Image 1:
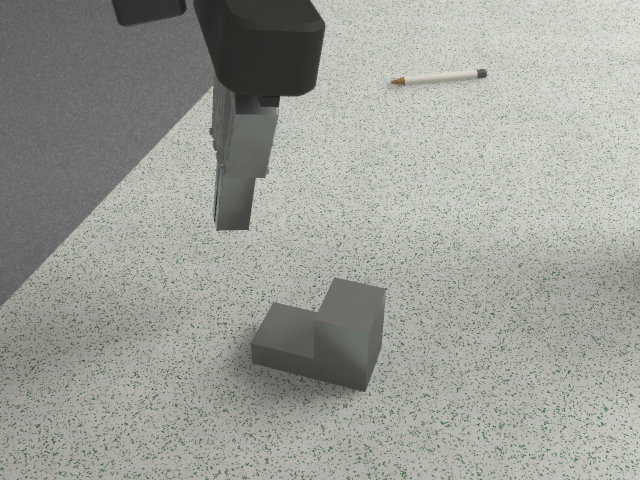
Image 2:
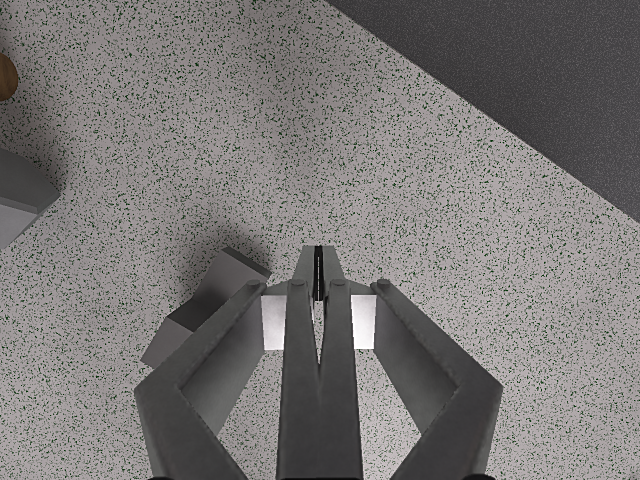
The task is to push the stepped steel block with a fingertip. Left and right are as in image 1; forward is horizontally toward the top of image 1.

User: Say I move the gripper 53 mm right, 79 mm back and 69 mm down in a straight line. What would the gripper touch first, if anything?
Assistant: The stepped steel block
